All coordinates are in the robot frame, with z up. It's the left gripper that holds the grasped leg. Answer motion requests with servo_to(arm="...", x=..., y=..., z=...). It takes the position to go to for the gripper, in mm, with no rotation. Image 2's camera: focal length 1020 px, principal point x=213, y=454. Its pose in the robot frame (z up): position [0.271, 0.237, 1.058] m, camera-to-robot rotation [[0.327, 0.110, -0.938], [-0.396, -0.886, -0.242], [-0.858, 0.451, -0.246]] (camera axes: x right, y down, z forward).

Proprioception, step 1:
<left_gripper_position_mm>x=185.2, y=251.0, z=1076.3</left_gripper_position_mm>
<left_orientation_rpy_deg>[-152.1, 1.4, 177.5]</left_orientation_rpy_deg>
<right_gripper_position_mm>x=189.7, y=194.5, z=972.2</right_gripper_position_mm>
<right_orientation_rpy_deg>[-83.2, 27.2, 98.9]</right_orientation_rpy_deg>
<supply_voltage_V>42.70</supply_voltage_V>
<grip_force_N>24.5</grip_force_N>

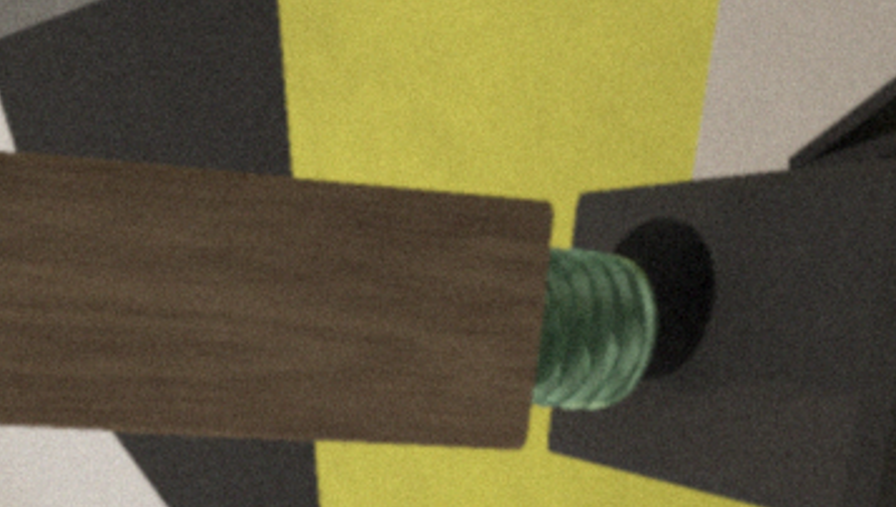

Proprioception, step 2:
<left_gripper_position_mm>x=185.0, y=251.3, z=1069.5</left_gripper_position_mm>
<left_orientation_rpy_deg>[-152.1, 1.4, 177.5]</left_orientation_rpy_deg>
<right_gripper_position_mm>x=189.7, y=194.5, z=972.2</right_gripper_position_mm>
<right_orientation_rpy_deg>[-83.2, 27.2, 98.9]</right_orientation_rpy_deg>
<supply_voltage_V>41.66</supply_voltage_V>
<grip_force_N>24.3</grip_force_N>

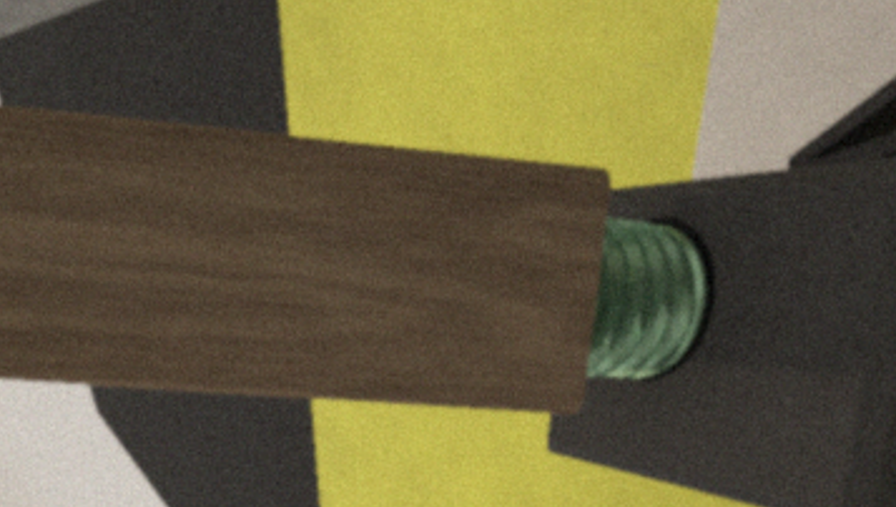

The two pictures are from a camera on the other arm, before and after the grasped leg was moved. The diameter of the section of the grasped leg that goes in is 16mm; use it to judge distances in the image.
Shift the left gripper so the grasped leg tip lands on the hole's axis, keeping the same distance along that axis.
servo_to(arm="left", x=184.8, y=251.5, z=1069.4)
